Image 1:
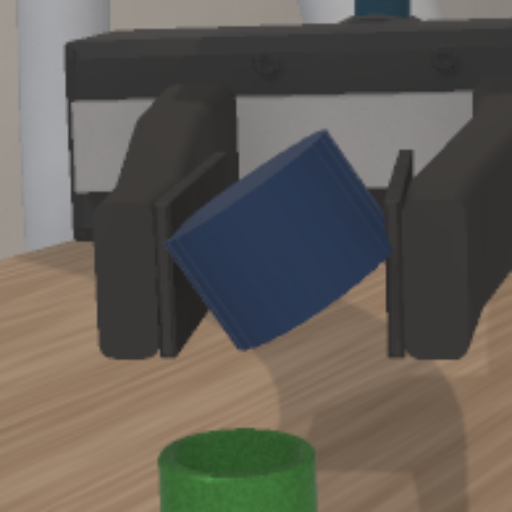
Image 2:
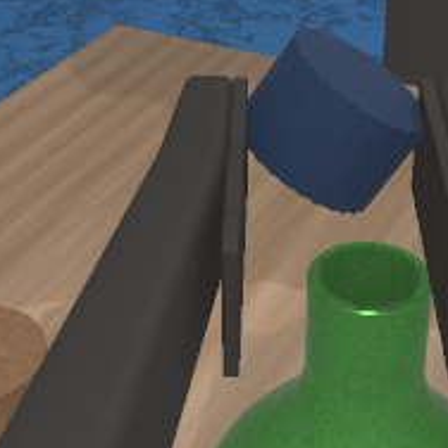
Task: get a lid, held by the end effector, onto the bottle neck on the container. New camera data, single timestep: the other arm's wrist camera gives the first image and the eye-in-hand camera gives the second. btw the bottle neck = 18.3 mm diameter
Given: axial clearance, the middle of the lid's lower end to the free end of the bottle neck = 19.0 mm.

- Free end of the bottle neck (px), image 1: (236, 451)
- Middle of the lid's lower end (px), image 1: (318, 292)
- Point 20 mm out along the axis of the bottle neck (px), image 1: (230, 282)
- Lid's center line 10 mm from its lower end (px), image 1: (267, 219)
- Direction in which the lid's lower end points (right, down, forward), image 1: [0.57, 0.82, 0.04]
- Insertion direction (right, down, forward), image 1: [0.04, 0.99, 0.11]
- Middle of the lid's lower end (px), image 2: (302, 158)
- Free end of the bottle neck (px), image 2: (369, 275)
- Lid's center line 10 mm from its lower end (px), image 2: (343, 105)
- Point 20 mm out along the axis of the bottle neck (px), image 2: (376, 157)
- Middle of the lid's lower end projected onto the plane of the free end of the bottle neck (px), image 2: (300, 270)
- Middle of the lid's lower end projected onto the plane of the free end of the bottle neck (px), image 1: (323, 455)

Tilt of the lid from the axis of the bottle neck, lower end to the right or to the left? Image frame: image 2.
Left

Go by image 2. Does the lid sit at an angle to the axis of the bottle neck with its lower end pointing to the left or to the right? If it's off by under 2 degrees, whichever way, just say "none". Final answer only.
Left

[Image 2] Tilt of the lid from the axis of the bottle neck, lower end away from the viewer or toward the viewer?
Toward

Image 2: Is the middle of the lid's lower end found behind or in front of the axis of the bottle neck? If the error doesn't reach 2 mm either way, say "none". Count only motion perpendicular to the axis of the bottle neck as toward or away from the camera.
none

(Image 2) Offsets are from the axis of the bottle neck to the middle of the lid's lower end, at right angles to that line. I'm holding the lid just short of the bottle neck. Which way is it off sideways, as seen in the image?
Left.

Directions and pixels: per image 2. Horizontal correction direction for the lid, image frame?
right
